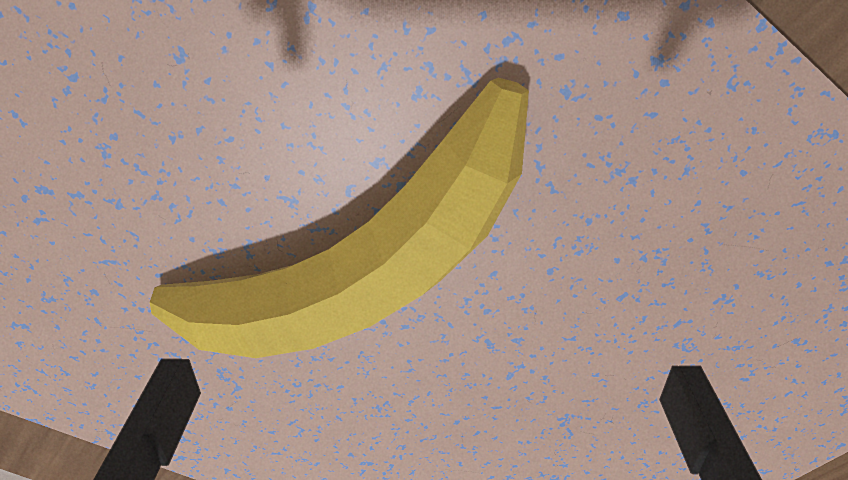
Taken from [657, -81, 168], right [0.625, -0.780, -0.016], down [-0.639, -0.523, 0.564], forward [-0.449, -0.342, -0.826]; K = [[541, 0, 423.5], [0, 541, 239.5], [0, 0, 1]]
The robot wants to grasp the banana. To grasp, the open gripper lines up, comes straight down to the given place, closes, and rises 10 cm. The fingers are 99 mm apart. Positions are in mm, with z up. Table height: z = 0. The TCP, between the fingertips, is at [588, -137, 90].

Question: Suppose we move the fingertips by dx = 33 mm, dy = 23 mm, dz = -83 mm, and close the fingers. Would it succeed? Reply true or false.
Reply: false

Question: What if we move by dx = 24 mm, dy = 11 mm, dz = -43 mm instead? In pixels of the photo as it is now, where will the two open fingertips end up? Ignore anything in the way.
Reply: [257, 173] and [654, 177]
